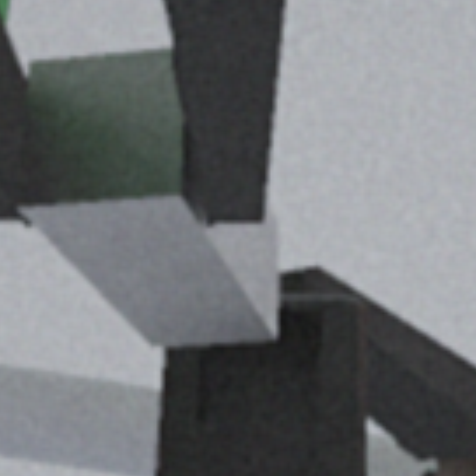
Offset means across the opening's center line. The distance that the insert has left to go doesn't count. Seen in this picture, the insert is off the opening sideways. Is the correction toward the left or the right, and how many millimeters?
Toward the right, 4.6 mm

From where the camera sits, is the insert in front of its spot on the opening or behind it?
behind

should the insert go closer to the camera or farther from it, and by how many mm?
closer to the camera, 6.0 mm

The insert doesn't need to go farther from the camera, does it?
No, it doesn't.

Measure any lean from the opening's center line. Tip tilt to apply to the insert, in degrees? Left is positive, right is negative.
+10.1°

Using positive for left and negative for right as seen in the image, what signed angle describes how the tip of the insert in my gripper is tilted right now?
-10.1°

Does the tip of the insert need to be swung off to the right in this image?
No.
